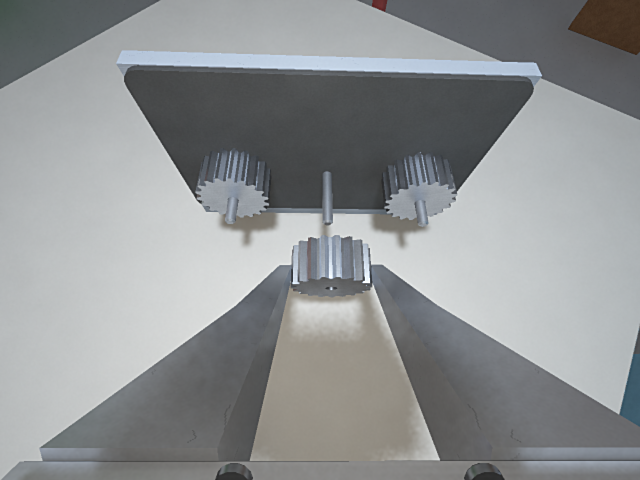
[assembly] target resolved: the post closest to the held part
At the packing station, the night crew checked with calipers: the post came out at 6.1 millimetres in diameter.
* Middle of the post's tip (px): (327, 223)
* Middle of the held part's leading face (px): (330, 250)
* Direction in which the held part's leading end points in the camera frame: [0.00, -0.92, 0.40]
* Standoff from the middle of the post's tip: 17.8 mm
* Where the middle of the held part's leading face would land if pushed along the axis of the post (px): (330, 222)
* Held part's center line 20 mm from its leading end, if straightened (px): (331, 285)
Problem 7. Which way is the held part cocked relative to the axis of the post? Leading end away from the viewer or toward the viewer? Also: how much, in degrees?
Toward, 2°
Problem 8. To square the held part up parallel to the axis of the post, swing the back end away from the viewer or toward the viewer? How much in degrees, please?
Toward, 2°
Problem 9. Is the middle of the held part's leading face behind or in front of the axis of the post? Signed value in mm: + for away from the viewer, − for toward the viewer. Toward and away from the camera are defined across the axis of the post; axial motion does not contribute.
-2.0
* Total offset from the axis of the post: 2.5 mm
